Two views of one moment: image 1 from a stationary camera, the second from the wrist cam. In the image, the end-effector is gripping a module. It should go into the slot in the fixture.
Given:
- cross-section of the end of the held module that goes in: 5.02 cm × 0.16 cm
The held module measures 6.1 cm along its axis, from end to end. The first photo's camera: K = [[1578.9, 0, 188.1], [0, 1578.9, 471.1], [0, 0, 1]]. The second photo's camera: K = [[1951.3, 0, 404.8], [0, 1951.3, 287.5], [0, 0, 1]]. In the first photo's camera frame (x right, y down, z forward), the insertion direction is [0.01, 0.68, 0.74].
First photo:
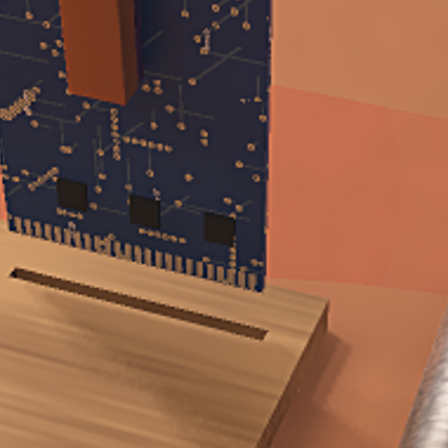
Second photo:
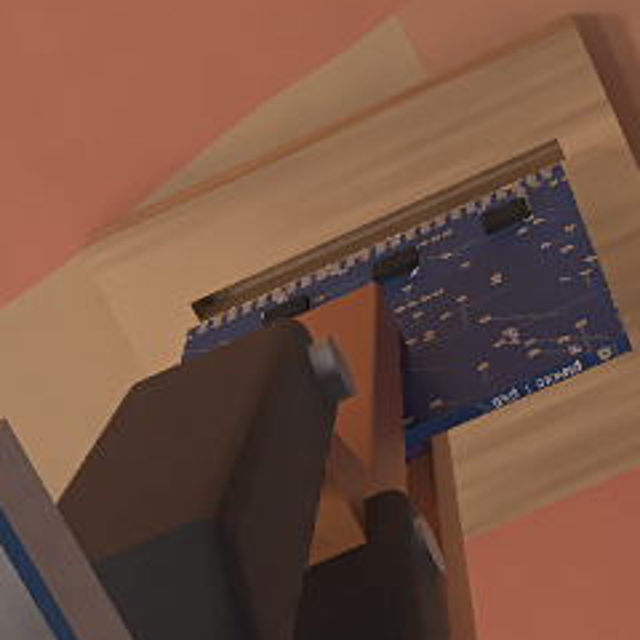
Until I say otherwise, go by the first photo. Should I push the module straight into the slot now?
Yes. It's lined up and straight, so slide it straight in.
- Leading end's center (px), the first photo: [134, 259]
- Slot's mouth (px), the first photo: [135, 303]
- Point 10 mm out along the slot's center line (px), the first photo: [133, 261]
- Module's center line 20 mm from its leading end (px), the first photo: [129, 170]
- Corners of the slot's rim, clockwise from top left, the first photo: [15, 267], [268, 330], [262, 340], [8, 276]
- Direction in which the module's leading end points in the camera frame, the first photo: [0.02, 0.67, 0.74]
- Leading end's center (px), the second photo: [374, 252]
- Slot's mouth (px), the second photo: [376, 231]
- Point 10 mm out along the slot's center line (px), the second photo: [376, 255]
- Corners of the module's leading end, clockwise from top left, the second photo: [192, 327], [556, 164], [561, 175], [198, 338]
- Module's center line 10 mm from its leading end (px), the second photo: [375, 277]
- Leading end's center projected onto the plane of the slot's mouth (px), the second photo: [374, 228]
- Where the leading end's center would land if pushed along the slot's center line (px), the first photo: [136, 301]

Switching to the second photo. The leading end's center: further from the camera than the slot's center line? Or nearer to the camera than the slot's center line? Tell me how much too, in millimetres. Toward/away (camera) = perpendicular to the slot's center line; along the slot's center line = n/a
0.4 mm nearer

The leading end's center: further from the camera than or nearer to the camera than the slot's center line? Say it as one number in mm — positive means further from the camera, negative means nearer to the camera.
-0.4
